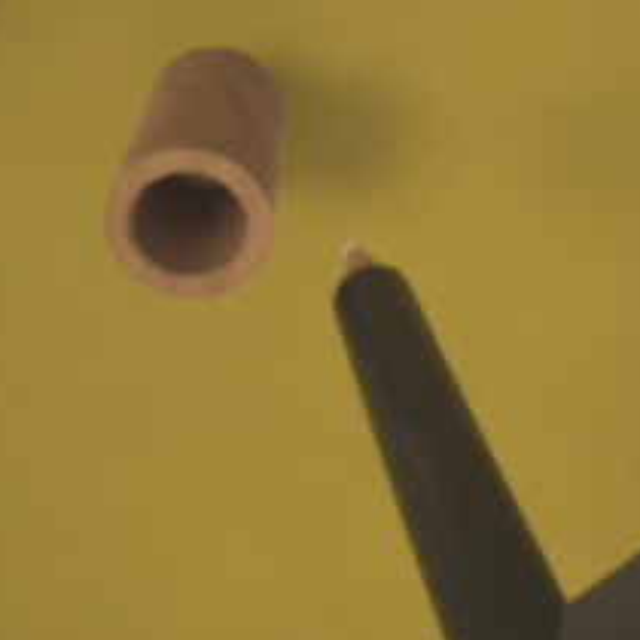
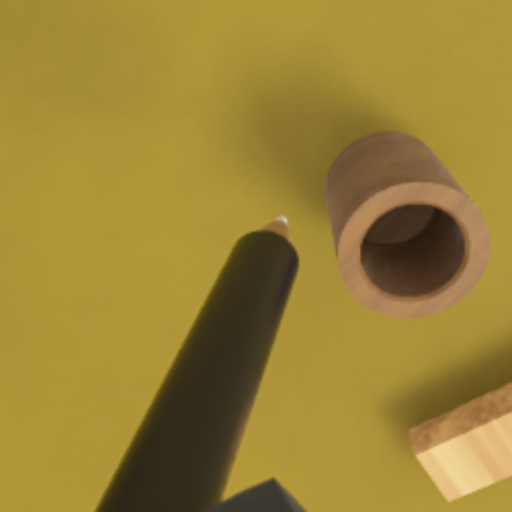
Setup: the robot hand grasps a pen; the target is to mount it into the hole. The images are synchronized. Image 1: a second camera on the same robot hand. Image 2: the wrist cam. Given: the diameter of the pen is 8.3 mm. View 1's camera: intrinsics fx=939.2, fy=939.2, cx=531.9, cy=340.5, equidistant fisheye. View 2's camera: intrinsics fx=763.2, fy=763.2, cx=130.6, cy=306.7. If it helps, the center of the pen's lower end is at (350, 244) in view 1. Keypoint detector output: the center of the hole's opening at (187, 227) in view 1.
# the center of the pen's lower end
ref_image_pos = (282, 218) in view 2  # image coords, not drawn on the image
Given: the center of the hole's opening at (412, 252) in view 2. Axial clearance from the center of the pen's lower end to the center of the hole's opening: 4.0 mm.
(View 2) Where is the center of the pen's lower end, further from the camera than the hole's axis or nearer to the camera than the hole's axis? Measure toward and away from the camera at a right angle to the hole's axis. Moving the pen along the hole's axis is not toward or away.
nearer

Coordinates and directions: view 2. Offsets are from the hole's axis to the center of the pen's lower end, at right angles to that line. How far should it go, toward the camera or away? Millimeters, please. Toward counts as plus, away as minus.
-11 mm

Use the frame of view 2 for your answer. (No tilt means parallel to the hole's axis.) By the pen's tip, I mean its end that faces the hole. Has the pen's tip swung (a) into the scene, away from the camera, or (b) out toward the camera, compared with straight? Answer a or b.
b

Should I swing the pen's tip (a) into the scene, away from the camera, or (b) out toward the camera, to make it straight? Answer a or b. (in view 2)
a

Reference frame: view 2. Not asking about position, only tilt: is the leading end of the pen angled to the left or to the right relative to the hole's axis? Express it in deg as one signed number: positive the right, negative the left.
10
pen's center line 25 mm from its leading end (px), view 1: (395, 358)
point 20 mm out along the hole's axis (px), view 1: (166, 331)
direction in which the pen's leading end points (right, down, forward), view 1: [-0.33, -0.50, 0.80]
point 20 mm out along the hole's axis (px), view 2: (439, 312)
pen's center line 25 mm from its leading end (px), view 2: (246, 304)
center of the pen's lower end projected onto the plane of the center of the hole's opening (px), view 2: (282, 209)
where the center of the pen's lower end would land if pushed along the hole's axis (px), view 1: (349, 226)

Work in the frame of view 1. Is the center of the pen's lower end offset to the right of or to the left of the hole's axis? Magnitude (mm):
right, 19 mm

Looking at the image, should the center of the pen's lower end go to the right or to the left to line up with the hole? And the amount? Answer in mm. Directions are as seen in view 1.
left, 19 mm
